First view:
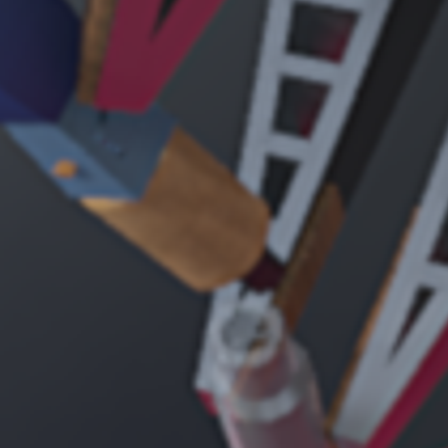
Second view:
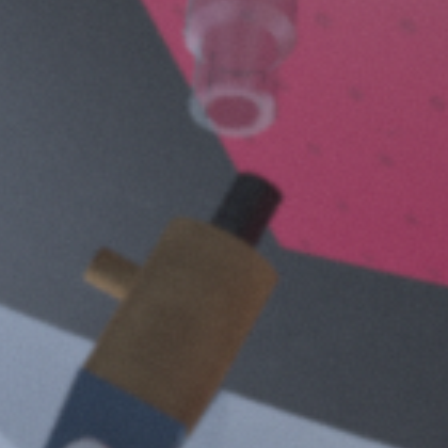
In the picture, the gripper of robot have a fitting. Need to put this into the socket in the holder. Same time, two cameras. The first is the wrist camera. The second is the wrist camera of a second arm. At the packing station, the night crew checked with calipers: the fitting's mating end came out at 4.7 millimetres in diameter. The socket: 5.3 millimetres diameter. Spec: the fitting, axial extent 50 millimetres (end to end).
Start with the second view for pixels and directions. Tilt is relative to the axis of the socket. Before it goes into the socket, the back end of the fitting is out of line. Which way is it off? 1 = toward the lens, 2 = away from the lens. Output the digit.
2
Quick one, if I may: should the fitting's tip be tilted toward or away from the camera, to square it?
Away
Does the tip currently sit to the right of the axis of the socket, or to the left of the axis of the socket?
right
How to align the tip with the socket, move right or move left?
left
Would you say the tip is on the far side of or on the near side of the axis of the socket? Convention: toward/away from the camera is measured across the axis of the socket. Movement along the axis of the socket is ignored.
near side
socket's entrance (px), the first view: (246, 330)
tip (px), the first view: (266, 275)
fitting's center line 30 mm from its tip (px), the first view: (68, 114)
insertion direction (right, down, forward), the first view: [0.33, 0.59, 0.74]
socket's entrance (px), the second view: (233, 113)
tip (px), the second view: (261, 185)
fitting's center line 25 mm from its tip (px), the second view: (119, 429)
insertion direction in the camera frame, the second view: [0.08, -0.77, 0.64]
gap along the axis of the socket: 0.92 cm
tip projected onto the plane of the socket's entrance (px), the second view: (266, 104)
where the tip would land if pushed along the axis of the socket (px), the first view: (279, 324)
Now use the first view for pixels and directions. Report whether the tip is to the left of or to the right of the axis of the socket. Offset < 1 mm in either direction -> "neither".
right
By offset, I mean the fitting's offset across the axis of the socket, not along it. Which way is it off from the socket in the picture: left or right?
Right
